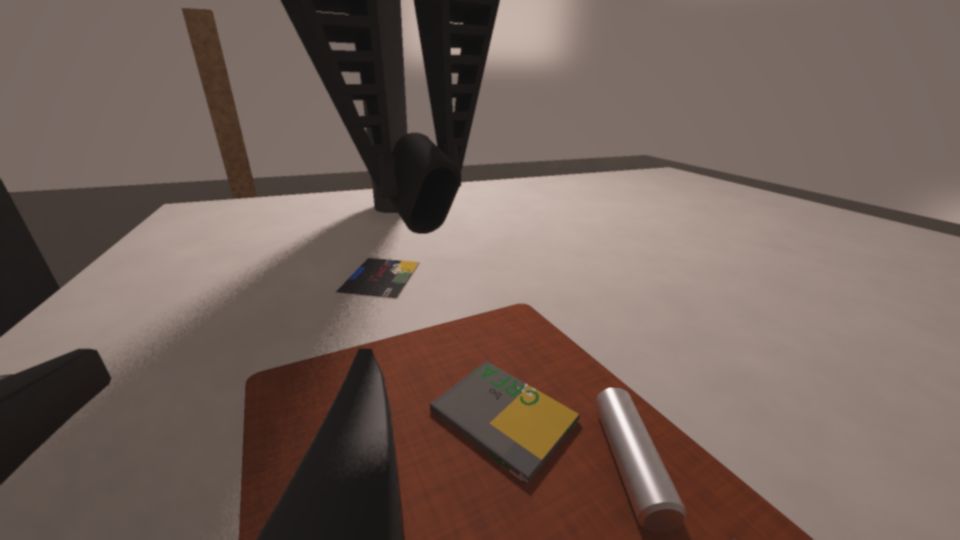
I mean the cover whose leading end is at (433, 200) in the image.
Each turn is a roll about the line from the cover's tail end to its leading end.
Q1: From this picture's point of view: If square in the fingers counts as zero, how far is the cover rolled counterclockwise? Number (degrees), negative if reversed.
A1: -16

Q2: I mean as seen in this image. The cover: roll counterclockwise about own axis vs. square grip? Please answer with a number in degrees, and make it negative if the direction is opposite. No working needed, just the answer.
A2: -16

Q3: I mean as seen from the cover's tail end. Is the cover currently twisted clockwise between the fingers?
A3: no
